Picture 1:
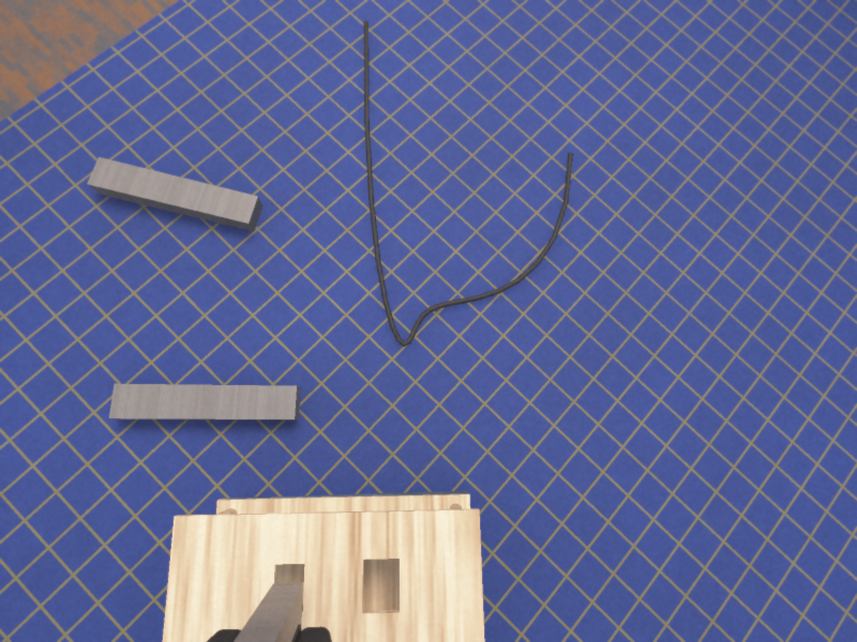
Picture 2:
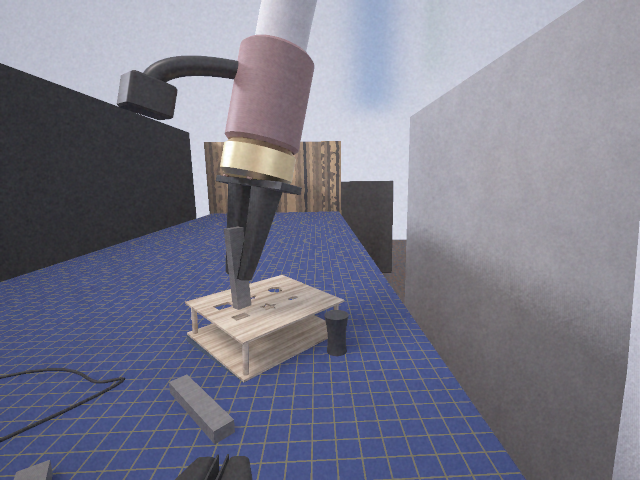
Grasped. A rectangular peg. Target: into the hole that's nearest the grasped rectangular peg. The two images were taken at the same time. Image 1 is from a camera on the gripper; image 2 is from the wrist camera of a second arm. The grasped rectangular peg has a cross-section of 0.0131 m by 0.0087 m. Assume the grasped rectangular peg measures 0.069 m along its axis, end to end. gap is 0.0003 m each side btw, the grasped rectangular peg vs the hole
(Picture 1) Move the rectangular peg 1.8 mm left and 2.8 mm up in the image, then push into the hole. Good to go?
Not yet. Tilt the rectangular peg's rear end 6 degrees left, pivoting on its leading end. Then make that move, and push it straight in.
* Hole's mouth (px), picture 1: x=288, y=588
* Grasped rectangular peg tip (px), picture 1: x=287, y=607
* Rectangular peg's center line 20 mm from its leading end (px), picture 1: x=273, y=635
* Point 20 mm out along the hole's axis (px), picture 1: x=267, y=613
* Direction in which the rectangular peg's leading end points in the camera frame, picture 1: [-0.12, 0.25, 0.96]
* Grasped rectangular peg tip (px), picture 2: x=242, y=306
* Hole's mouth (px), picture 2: x=240, y=316
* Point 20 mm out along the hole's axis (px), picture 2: x=240, y=294
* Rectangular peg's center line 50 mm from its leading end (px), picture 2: x=235, y=250
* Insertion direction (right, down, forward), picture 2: [-0.04, 0.97, 0.23]
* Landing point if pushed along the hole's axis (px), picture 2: x=242, y=314
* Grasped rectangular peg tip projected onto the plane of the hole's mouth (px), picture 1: x=294, y=598
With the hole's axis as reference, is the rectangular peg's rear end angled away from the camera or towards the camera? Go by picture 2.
Away
